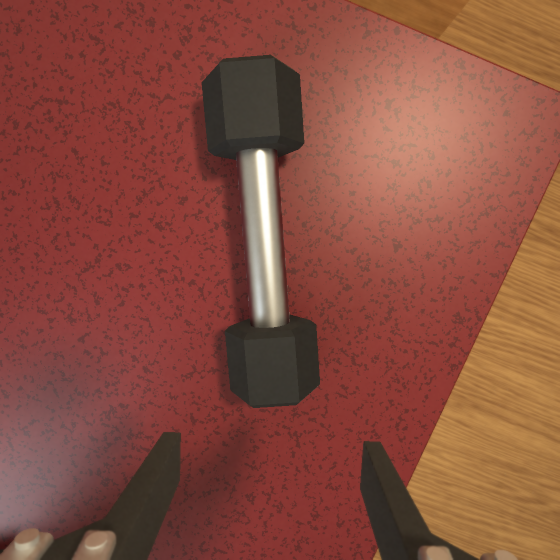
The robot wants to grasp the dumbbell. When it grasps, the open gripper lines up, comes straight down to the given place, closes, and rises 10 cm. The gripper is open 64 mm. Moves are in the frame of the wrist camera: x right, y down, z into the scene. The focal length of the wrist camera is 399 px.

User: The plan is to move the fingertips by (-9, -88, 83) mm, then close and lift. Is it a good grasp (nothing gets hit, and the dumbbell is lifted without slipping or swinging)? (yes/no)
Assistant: no
